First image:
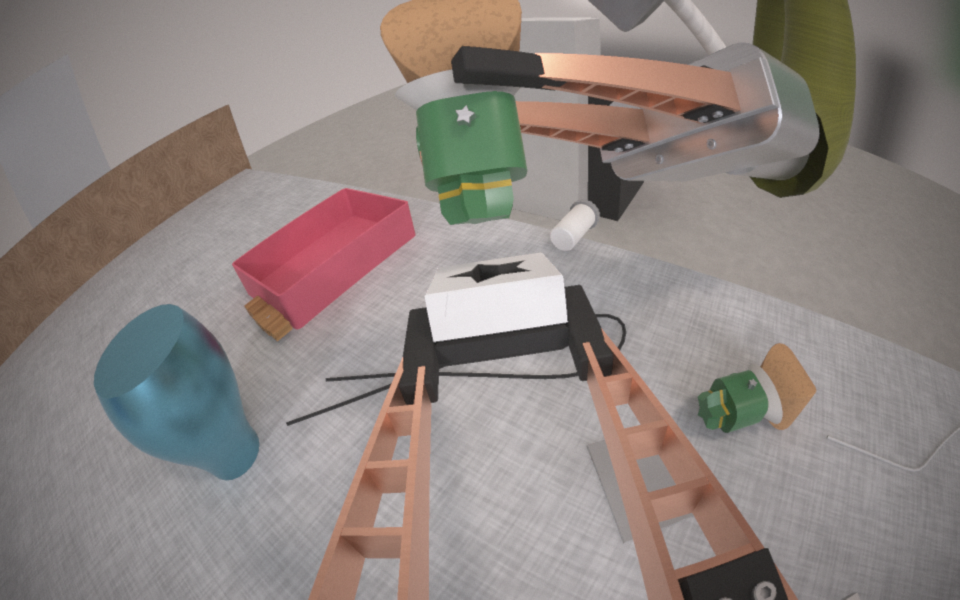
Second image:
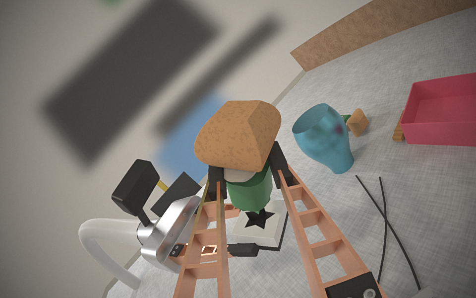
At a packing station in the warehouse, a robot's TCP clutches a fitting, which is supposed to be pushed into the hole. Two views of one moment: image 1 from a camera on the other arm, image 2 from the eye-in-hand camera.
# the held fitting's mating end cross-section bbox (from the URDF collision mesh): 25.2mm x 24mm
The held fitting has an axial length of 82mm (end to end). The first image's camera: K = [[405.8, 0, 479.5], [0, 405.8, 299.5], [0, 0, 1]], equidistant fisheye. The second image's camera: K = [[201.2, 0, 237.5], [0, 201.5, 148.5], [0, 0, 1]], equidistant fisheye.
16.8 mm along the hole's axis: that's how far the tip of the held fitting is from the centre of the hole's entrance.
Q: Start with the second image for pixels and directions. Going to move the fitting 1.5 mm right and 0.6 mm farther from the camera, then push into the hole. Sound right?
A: Not yet. That move goes the wrong way. Swing the fitting's rear end 8.5° left and 6.6° farther from the camera, pivoting on its tip. Roll it 2.3° counterclockwise, as seen from its rear end. Shift the fitting 1.5 mm left and 0.6 mm farther from the camera. Then guide it straight in.
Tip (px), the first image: x=482, y=220
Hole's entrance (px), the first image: x=491, y=270
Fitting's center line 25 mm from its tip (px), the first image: x=472, y=147
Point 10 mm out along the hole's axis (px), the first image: x=487, y=240
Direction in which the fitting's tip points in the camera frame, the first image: [0.14, 0.99, 0.09]
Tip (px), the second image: x=254, y=204
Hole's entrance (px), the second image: x=258, y=217
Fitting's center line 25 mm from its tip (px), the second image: x=250, y=182
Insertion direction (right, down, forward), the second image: [0.34, 0.81, 0.48]
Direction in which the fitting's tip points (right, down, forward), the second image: [0.17, 0.81, 0.56]
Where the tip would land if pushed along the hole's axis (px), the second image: x=260, y=216
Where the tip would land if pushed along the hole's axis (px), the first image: x=490, y=269
